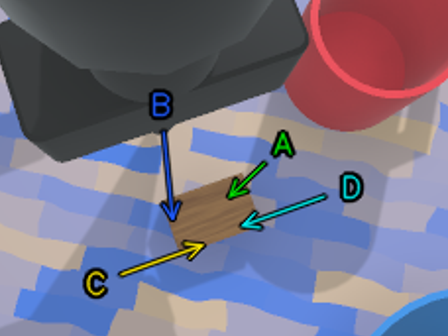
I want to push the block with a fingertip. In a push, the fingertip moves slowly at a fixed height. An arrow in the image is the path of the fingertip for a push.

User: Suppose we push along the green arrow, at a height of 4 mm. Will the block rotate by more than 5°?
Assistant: No
